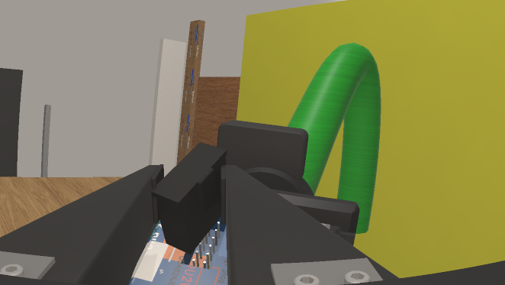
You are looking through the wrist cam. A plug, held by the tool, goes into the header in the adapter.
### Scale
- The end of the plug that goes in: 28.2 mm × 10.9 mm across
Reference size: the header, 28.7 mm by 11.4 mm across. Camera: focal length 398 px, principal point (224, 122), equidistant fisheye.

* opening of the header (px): (206, 238)
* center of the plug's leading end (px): (199, 224)
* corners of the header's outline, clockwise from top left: (202, 210), (229, 215), (211, 269), (180, 263)
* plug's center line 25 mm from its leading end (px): (191, 175)
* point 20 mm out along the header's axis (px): (204, 201)
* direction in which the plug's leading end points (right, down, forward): [0.07, 0.83, 0.55]
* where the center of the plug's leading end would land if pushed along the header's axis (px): (199, 233)
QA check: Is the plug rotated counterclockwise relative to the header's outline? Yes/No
No
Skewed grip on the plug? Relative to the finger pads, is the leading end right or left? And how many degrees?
right, 4 degrees
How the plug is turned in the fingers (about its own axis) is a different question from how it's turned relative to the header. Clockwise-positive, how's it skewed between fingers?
+31°
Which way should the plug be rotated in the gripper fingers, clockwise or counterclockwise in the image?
Counterclockwise
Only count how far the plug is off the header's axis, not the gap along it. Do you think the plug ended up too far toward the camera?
No
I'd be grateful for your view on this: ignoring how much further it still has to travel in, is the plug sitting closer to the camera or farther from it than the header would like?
farther
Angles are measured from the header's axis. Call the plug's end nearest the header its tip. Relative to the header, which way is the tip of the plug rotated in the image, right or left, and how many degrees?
Right, 4 degrees
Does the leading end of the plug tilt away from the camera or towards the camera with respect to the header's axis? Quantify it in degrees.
0 degrees
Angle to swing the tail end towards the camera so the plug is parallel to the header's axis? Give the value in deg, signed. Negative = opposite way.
0
